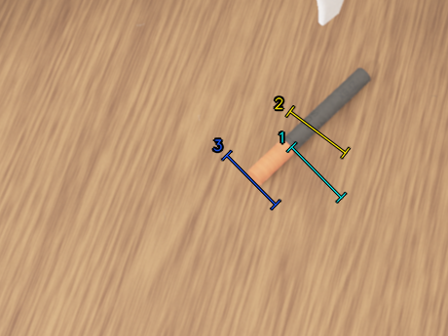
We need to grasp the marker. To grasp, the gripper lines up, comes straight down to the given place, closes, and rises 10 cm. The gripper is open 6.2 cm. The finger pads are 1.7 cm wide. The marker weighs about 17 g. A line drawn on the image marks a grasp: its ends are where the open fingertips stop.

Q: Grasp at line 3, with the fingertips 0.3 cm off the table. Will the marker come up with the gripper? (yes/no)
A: yes
